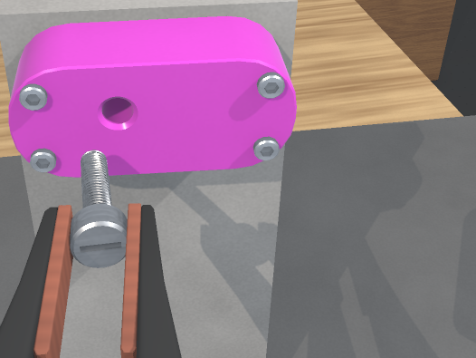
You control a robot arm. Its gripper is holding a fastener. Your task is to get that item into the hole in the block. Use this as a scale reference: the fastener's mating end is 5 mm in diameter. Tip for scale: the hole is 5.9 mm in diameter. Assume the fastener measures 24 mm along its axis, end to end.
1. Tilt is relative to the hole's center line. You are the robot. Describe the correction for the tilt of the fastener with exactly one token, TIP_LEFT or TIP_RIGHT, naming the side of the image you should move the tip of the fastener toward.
TIP_RIGHT

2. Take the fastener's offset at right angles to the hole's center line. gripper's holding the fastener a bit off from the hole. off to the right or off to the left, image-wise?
to the left

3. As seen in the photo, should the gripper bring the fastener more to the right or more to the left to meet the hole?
It should bring it more to the right.

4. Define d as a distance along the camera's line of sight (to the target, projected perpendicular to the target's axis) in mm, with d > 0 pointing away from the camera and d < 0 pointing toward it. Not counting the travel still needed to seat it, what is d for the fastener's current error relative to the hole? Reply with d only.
7.6

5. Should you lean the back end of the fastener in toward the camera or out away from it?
away
